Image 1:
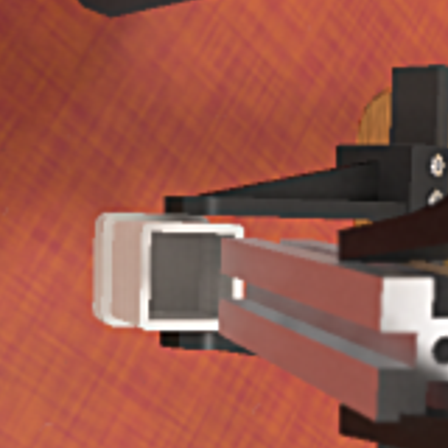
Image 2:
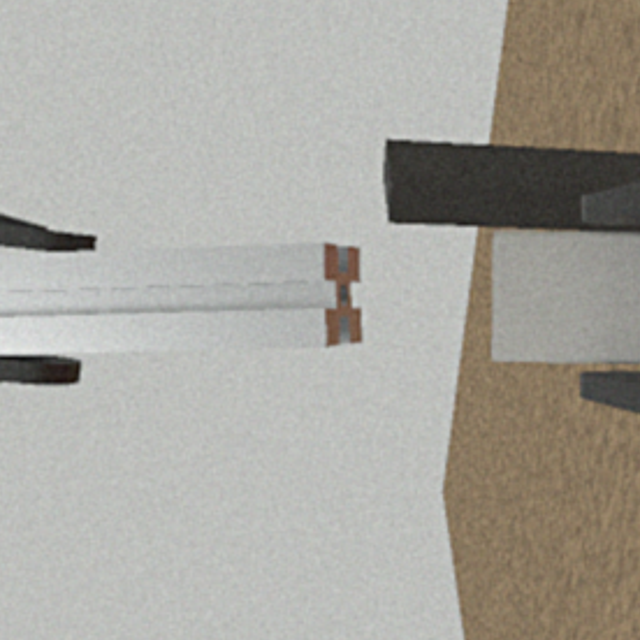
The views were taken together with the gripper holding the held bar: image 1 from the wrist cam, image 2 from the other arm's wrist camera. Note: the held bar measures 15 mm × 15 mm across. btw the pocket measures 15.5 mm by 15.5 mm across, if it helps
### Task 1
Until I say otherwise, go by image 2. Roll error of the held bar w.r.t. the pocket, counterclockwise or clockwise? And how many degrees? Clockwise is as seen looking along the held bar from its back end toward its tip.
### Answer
0°
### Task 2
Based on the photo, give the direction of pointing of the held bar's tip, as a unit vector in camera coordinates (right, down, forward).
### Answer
[0.98, -0.03, -0.20]
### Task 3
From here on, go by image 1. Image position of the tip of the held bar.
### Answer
[265, 286]
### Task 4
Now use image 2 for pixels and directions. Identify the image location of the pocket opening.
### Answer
[501, 296]
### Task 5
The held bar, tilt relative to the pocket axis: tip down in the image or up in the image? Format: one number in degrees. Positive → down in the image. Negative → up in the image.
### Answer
-2
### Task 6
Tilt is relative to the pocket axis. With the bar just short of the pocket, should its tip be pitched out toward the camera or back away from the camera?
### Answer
Back away from the camera
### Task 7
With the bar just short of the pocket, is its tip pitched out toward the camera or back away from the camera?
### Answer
Out toward the camera
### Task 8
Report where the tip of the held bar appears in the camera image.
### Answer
[343, 294]
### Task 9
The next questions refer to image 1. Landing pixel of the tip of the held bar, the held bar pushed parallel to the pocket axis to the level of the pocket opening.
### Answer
[218, 277]
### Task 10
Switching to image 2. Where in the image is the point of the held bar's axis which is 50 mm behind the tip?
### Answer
[46, 303]
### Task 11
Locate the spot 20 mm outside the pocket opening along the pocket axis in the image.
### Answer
[372, 294]
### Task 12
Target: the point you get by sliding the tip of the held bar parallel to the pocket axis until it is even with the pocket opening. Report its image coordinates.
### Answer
[497, 296]
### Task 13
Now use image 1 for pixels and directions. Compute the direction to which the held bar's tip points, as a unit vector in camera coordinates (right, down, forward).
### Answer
[-0.27, -0.12, 0.96]
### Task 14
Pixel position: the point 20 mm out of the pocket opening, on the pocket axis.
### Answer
[230, 284]
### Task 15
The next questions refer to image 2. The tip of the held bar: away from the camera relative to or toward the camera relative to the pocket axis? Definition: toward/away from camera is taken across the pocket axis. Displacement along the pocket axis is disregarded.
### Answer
Toward
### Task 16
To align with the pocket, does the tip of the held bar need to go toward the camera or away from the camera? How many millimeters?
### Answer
Away, 4.8 mm
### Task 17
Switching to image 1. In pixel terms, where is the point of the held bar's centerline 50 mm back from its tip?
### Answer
[390, 330]
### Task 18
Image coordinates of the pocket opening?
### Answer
[192, 277]
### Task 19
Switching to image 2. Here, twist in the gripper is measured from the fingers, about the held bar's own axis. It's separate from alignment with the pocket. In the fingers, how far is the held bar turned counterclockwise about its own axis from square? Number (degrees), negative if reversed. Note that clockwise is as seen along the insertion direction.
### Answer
-1
